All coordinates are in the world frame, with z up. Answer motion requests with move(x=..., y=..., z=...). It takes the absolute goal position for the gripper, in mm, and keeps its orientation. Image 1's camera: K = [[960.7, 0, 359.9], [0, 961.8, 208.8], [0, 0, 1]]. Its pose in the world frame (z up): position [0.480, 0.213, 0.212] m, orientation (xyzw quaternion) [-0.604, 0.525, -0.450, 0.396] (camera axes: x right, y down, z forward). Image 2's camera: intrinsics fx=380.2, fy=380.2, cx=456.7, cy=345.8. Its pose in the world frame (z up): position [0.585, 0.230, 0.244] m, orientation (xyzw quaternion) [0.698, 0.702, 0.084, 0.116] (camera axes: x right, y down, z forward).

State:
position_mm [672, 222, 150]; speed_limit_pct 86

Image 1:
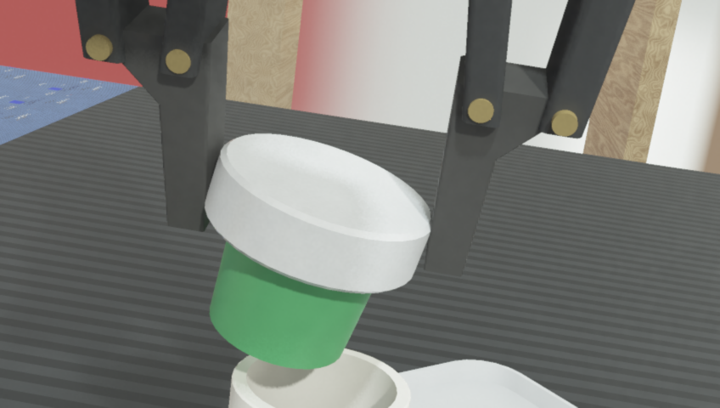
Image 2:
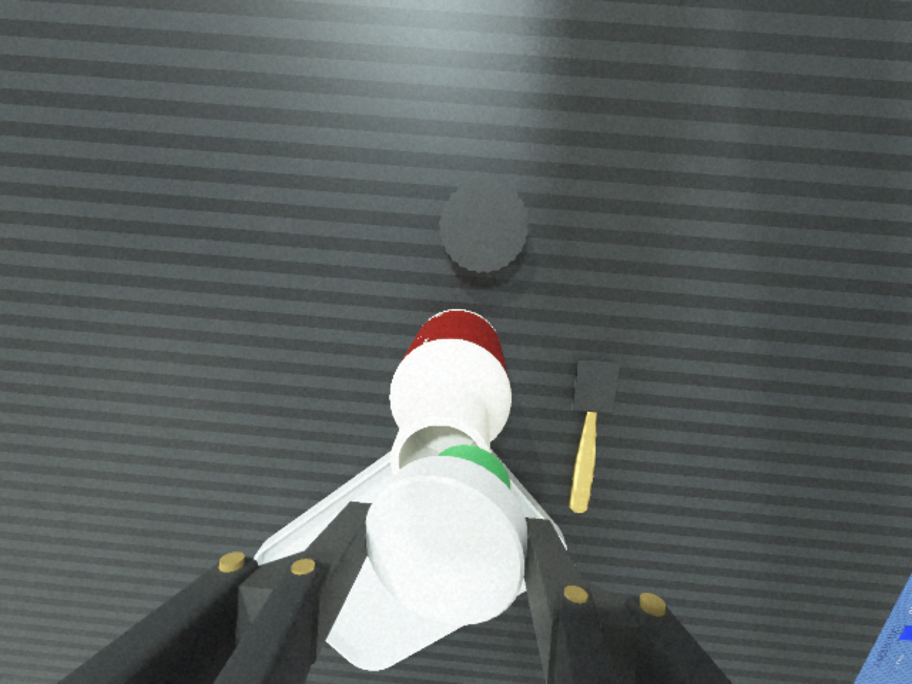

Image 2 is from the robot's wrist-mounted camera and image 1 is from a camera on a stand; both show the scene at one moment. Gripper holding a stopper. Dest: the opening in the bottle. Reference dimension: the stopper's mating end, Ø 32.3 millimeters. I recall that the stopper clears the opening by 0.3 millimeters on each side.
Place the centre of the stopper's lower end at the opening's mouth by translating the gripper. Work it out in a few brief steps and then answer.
Now at [672, 222, 150]
Move by [-1, -11, -11]
x: 672 - 1 = 671
y: 222 - 11 = 211
z: 150 - 11 = 139
Answer: move(x=671, y=211, z=139)
